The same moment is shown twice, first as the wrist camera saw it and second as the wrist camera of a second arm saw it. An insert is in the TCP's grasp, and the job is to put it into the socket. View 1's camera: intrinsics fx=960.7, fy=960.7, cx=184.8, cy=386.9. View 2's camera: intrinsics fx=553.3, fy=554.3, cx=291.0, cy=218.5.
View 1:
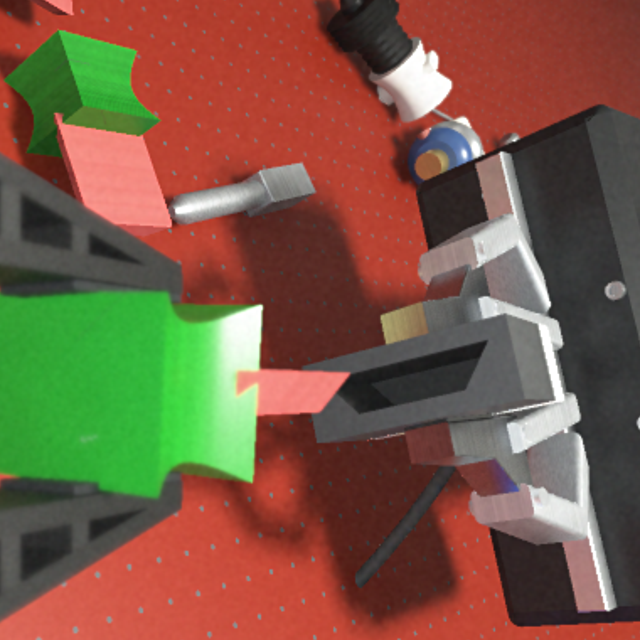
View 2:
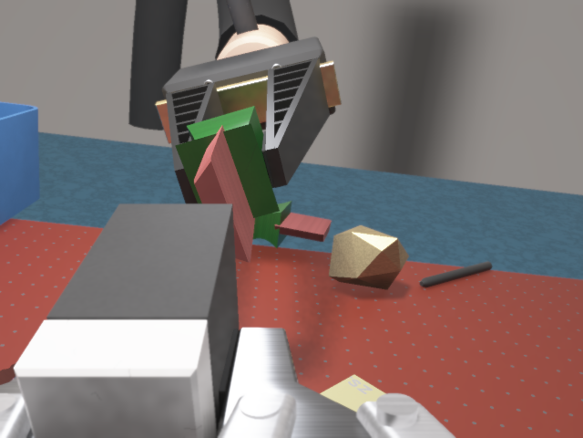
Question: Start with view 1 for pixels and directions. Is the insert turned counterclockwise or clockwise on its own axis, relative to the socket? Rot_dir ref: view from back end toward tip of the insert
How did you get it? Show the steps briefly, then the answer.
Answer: Across its tip, its midline runs from (263, 406) to (265, 369)
Matched to the socket, that would run from (267, 405) to (260, 369)
So it's rolled about 16° clockwise
Final answer: Clockwise
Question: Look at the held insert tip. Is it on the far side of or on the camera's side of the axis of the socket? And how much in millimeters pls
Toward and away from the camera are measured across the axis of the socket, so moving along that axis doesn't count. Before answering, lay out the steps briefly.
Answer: View 1: tip at (264, 387), socket at (406, 381)
View 2: tip at (219, 216), socket at (188, 322)
Let g be the gap along the axis, d the offset away from view 1's camera, and s the offset downward in view 1
s ≈ 2.7 mm
In view 1 it looks 23.3 mm out along the axis: 0.34 g + 0.94 d - 0.02 s = 23.3
In view 2 it looks 28.6 mm out along the axis: 0.63 g - 0.66 d - 0.42 s = 28.6
Solving: g = 53.1 mm, d = 5.6 mm
Final answer: 5.6 mm to the far side
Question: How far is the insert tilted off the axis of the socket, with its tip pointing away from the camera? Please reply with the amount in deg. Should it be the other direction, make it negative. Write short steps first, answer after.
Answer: Tip at (264, 387)
50 mm back along its center line: (67, 387)
If it were straight, that would be at (76, 379)
The difference has a component of 8.6 px away from the camera
At about 6.16 px/mm, that's 8.6 / 6.16 = 1.4 mm
Its back end leans asin(1.4 / 50) = 2° that way, so its tip points towards the camera
Final answer: -2
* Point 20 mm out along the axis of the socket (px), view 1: (370, 379)
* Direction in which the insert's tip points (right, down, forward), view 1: [0.57, 0.00, 0.82]
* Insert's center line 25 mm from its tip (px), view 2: (227, 182)
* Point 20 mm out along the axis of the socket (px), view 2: (204, 263)
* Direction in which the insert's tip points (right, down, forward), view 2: [0.01, 0.42, -0.91]
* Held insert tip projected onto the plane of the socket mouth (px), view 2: (185, 349)
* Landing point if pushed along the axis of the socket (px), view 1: (380, 392)
